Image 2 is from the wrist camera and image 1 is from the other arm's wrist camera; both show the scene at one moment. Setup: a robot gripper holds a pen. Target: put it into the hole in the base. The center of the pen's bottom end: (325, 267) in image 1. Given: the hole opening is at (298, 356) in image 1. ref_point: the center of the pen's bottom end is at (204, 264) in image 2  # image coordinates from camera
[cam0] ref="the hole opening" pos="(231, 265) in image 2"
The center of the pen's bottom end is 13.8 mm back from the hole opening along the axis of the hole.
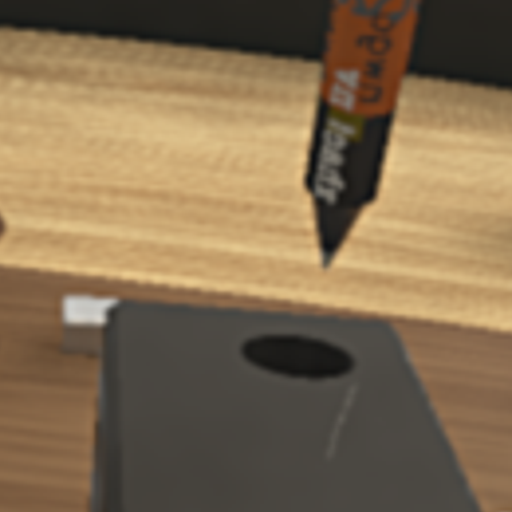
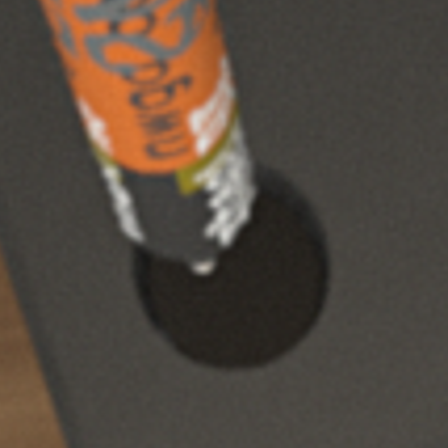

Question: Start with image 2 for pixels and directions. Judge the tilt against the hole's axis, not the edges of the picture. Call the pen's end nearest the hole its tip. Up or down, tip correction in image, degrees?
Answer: Up 19°

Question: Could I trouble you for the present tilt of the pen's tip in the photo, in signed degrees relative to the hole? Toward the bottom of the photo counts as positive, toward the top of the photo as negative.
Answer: +19°

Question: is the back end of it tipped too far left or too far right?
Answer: left

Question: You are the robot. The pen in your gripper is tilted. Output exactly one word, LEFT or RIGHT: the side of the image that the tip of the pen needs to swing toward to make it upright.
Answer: LEFT

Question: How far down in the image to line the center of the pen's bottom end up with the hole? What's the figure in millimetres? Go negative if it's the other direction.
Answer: -0.5

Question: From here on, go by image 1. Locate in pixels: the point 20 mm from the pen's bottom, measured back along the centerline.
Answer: (347, 150)

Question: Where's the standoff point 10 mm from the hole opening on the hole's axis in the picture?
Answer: (307, 290)

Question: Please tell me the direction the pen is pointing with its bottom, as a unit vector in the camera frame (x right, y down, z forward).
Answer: [-0.10, 0.66, 0.75]

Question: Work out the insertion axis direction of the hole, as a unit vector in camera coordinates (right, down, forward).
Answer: [-0.10, 0.87, 0.48]

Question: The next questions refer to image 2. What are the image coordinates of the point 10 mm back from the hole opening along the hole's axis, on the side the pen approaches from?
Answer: (230, 259)

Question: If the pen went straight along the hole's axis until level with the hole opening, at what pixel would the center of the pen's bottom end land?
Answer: (207, 271)

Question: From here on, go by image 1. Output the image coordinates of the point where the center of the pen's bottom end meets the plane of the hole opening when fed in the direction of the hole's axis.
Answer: (312, 357)

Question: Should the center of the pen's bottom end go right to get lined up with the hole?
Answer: No

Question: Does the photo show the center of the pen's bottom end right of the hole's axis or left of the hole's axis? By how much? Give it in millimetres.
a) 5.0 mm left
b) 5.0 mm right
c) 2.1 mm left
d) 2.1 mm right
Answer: d
